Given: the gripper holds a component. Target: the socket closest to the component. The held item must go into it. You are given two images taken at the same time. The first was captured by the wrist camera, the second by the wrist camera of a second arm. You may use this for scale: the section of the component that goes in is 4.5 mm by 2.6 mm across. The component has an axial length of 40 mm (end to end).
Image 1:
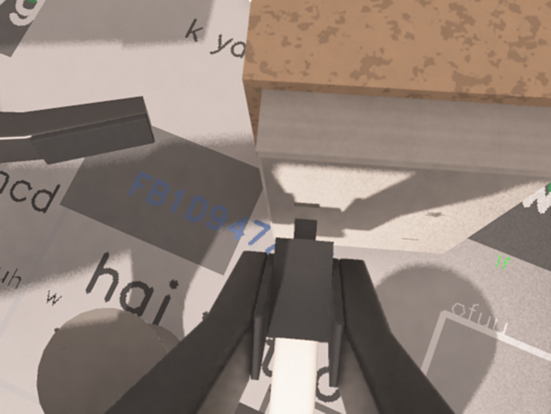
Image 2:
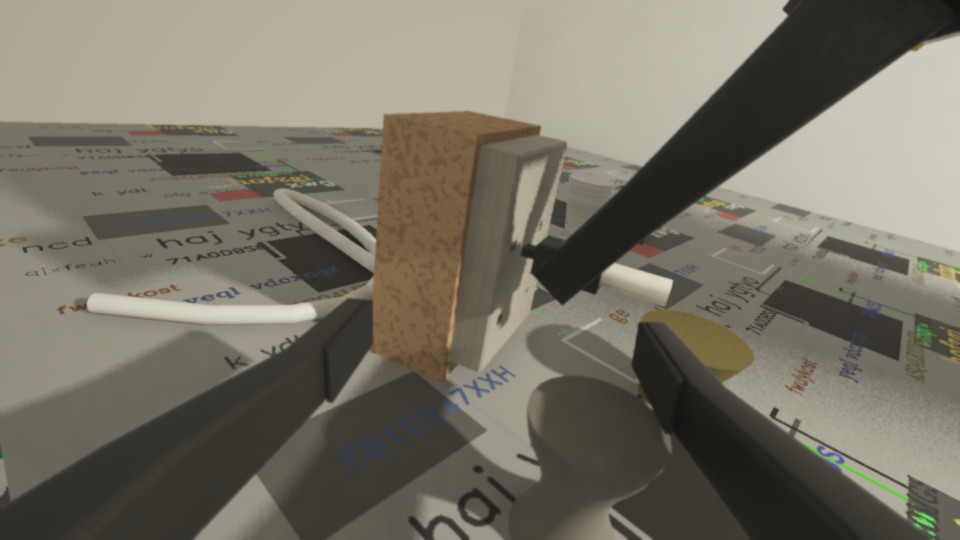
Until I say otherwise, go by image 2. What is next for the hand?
It's lined up and straight, so slide it straight in.
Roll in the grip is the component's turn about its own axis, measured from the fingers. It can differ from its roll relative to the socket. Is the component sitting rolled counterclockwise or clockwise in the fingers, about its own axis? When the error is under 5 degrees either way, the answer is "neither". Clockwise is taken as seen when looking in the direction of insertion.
neither
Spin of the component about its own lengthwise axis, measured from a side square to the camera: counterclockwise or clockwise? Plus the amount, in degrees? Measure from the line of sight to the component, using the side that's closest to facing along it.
Hard to tell from this view: somewhere between 7 degrees counterclockwise and 37 degrees counterclockwise. I'd look again from closer, or from another side.
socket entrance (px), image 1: [307, 205]
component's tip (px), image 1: [306, 220]
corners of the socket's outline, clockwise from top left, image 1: [294, 202], [320, 203], [319, 208], [294, 206]
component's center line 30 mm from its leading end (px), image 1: [294, 377]
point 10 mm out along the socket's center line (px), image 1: [303, 254]
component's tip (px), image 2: [523, 249]
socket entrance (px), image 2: [513, 246]
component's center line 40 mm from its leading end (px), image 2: [668, 293]
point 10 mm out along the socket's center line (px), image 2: [546, 256]
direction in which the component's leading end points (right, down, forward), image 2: [-0.90, -0.30, 0.33]
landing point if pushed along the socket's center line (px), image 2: [513, 246]
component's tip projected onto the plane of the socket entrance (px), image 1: [307, 205]
